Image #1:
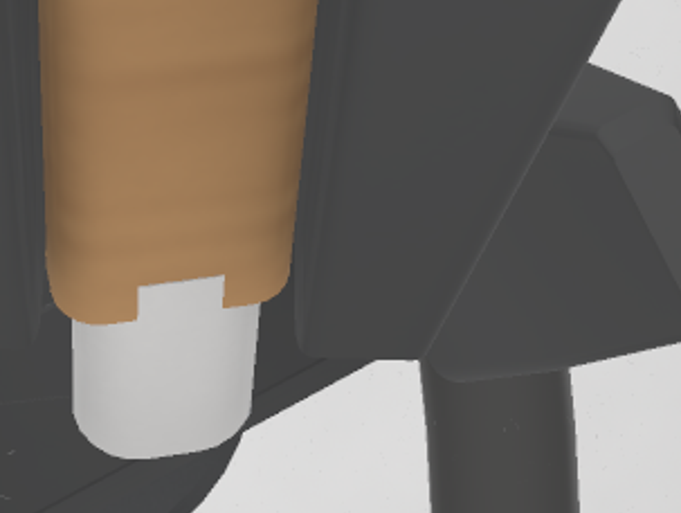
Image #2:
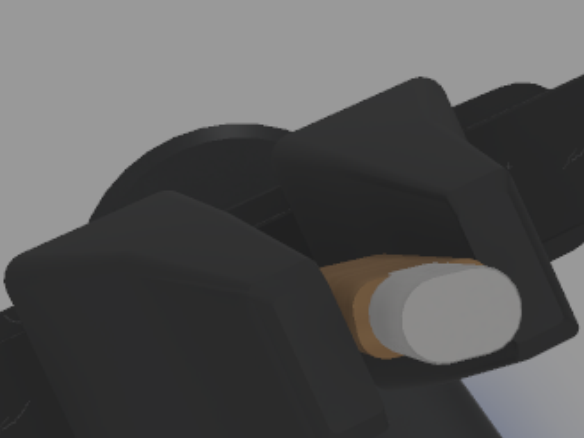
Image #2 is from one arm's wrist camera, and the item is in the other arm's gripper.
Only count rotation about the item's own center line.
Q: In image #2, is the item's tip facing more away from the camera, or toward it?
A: Toward
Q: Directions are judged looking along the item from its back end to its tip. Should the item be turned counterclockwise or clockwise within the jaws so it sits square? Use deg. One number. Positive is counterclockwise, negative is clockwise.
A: -12
